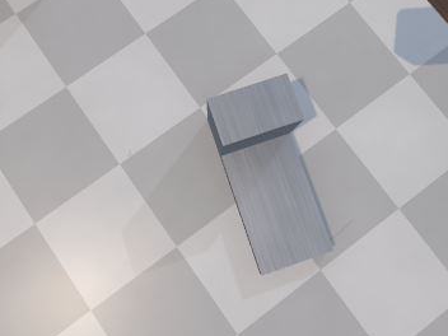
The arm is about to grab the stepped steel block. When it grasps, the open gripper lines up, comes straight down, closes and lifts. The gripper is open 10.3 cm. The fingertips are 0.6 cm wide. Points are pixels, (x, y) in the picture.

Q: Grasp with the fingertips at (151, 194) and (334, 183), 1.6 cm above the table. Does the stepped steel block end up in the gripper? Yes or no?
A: No
